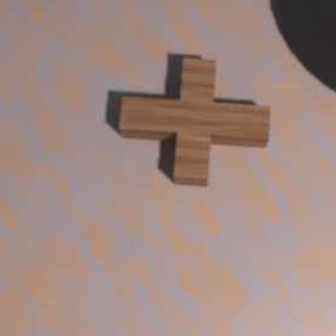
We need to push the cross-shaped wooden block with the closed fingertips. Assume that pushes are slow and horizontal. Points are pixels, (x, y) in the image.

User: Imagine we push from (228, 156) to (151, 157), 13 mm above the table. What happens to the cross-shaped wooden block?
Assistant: It slides, and turns clockwise by about 50° (seen from above).
